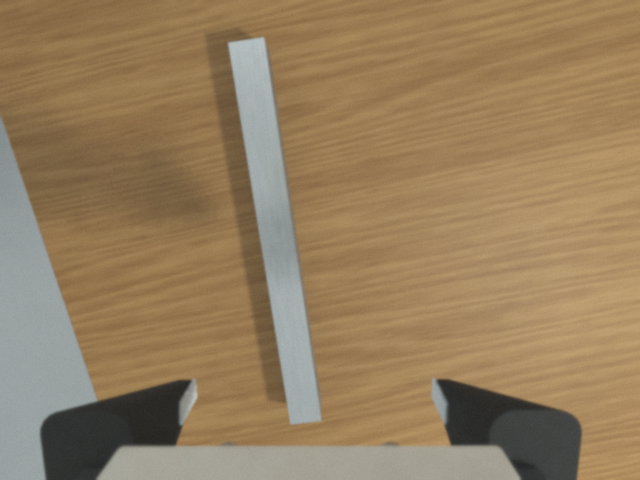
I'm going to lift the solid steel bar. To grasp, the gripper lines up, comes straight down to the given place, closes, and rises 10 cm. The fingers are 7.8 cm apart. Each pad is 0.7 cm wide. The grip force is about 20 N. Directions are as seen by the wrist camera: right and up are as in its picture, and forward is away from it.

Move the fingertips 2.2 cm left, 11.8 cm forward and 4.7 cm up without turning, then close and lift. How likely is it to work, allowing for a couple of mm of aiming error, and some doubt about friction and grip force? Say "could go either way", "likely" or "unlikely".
likely

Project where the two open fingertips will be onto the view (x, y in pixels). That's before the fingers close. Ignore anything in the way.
[216, 244] and [344, 243]

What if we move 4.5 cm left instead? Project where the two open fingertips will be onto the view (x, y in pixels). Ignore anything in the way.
[62, 388] and [297, 387]

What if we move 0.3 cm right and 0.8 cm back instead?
[199, 397] and [449, 397]
